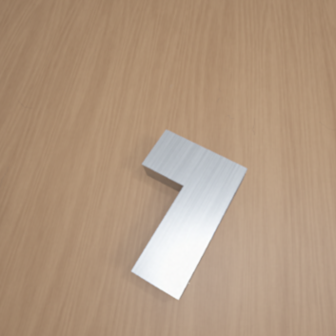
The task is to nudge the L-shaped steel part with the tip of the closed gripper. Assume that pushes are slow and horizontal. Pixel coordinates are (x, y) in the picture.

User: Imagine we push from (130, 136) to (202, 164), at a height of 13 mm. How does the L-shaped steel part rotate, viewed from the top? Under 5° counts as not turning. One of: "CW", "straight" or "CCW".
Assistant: CW
